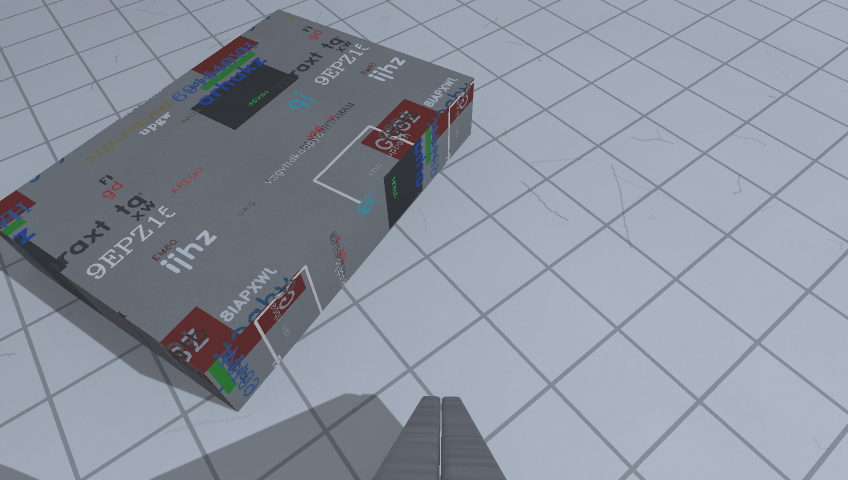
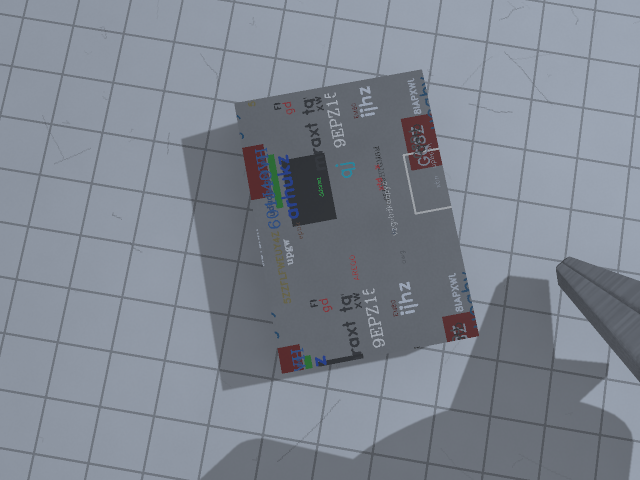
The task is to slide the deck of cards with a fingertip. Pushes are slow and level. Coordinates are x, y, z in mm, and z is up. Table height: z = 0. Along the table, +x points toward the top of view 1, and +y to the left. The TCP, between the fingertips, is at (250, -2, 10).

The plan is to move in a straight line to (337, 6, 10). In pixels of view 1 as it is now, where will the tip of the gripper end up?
(407, 115)

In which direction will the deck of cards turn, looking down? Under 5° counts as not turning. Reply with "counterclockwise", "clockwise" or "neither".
counterclockwise
